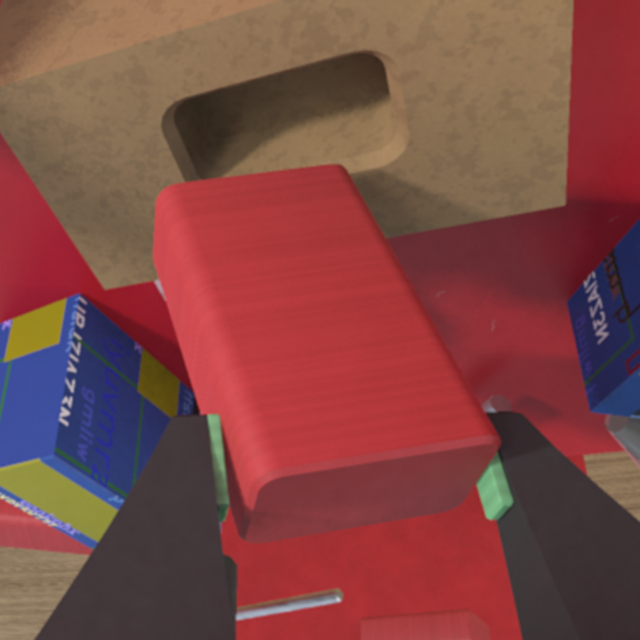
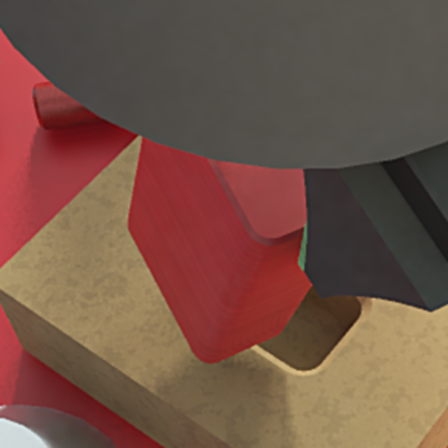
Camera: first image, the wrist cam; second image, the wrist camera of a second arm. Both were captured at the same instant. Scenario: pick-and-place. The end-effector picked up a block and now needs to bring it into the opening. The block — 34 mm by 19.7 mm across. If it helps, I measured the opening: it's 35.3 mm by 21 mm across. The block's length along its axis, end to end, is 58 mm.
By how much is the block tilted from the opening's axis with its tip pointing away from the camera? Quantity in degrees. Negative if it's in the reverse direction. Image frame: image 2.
+13
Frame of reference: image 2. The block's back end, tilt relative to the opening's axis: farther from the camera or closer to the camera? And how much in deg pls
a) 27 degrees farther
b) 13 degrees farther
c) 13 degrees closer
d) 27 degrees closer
c
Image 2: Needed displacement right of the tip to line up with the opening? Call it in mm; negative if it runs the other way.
+11.9
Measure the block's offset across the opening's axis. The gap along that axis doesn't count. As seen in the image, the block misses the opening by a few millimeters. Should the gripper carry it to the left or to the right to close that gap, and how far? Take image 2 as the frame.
To the right, 11.9 mm
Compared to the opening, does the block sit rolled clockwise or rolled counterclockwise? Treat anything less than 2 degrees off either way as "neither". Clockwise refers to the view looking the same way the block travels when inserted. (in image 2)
clockwise
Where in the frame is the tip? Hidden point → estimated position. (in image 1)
x=246, y=215
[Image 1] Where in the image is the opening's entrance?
x=283, y=133
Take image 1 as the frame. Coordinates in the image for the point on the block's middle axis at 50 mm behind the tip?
x=345, y=446
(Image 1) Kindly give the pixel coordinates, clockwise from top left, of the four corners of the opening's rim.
x=165, y=113, x=382, y=54, x=399, y=154, x=203, y=197
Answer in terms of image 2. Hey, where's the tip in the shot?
x=206, y=274
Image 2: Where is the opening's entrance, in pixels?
x=269, y=291
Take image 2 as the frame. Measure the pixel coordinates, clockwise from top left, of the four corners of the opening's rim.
x=232, y=215, x=370, y=300, x=308, y=374, x=168, y=283
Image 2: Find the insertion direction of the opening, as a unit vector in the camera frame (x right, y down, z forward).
[-0.02, 0.45, 0.89]
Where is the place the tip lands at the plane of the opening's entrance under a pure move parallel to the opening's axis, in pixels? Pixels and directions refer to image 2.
x=210, y=299
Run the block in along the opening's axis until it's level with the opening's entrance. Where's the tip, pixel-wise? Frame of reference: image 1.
x=248, y=178
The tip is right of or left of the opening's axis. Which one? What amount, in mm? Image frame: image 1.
left, 6.0 mm
